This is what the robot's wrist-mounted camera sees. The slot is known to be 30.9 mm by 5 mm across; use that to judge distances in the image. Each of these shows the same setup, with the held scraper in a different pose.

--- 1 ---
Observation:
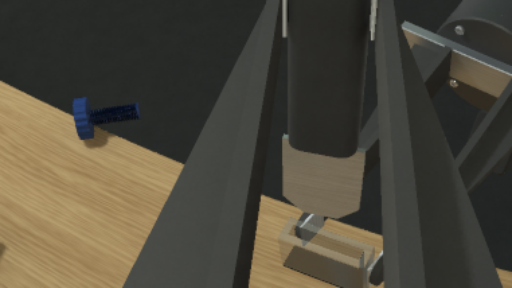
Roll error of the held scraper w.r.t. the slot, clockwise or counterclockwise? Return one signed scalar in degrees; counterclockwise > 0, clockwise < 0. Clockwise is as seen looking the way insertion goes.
11
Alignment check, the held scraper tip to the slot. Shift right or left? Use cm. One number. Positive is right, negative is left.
0.11

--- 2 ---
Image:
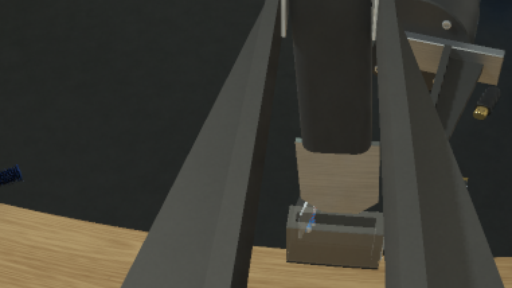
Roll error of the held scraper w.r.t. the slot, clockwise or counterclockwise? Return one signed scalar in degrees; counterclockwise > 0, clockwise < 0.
-1
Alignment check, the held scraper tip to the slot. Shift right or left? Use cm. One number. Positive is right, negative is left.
-0.12
